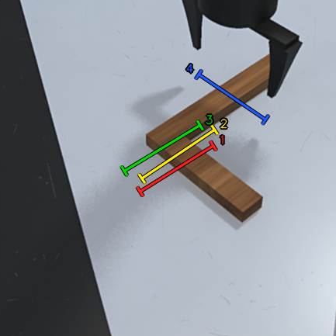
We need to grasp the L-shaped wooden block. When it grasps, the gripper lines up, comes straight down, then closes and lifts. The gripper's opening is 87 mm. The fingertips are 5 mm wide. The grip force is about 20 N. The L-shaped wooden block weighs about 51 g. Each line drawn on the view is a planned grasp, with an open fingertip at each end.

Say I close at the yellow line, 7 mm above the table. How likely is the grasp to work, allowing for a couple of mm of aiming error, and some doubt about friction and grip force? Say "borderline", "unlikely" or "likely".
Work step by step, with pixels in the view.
Open fingertips: [141, 178] and [214, 129]
Way in: clear.
The fingers overlap it by 7 mm from their tips.
Width at the pads: 23 mm
Once gripped, the pads press on it head-on.
Weight: about 51 g
Center of mass: [216, 129], 43 mm horizontally from the middle of where it's gripped
The pads can hold that.
Answer: likely
